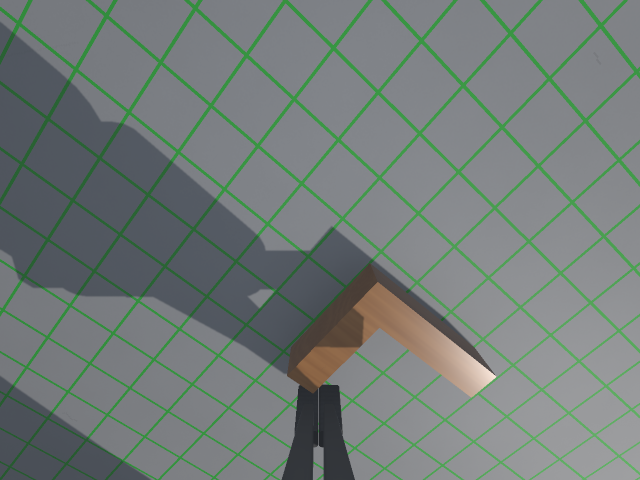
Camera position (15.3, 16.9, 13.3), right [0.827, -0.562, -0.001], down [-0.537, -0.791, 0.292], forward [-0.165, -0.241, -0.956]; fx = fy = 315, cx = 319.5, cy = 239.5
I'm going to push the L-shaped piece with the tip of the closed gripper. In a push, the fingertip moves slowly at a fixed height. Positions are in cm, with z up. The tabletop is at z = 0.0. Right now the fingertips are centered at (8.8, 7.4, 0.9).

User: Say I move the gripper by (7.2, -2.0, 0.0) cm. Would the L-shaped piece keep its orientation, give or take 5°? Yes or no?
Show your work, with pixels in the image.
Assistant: The push goes from (318, 392) to (472, 349).
In the image, it goes mostly right.
The center of mass is at (386, 332).
The push's line passes below the center of mass.
Pushing right, below the center of mass, turns it counterclockwise.
Answer: No

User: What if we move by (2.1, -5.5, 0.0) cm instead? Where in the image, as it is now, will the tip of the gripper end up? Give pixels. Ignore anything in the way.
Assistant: (412, 445)
